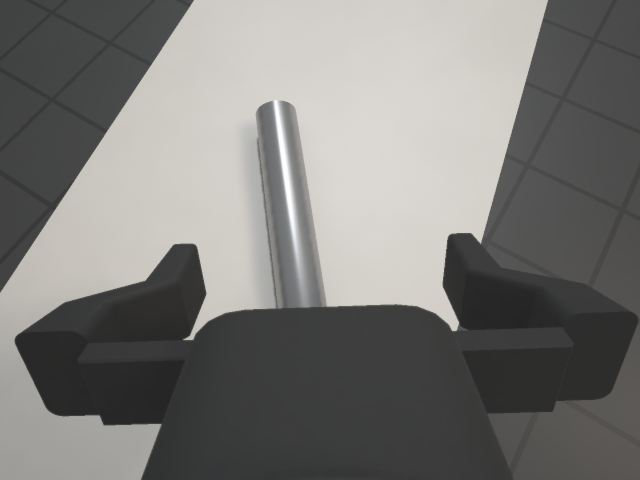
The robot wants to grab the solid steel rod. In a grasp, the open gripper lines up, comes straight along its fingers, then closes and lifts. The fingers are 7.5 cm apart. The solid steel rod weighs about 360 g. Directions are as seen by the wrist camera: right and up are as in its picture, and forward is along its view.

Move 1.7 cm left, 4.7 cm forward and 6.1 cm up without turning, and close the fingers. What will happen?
The fingers miss it, and close on air.
